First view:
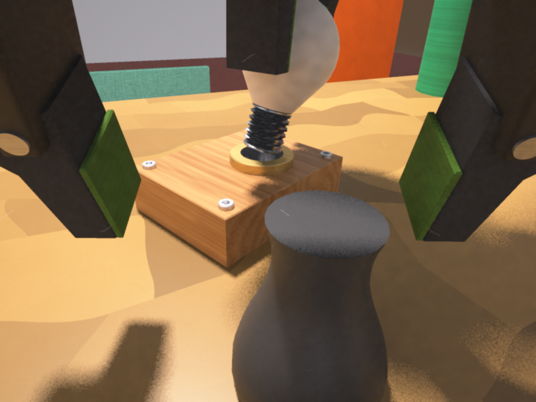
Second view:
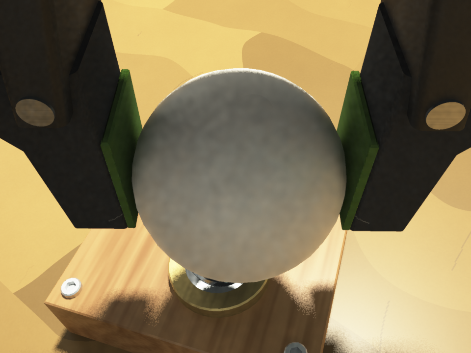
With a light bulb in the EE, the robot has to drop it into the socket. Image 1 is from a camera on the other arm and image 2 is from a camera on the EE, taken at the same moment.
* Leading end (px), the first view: (261, 147)
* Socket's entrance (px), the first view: (261, 152)
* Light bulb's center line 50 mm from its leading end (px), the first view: (296, 17)
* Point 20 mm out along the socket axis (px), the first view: (263, 104)
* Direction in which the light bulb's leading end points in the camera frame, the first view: [-0.26, 0.90, 0.36]
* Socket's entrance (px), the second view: (219, 260)
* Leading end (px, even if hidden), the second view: (219, 255)
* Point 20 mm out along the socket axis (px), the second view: (209, 214)
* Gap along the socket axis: 2.1 mm
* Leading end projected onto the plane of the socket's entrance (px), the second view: (220, 260)
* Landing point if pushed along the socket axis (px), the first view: (261, 152)
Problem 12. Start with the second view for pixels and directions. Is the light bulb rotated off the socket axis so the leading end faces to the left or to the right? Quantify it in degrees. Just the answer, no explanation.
Left, 9°
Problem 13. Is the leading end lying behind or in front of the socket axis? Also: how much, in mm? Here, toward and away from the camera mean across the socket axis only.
Behind, 0.1 mm
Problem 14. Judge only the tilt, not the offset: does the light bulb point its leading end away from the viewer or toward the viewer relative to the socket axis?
Away
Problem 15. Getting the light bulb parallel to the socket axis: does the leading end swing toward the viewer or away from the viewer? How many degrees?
Toward, 12°
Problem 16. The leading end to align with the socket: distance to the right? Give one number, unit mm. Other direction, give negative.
-0.4
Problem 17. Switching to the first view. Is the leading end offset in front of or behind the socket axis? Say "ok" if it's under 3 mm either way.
ok
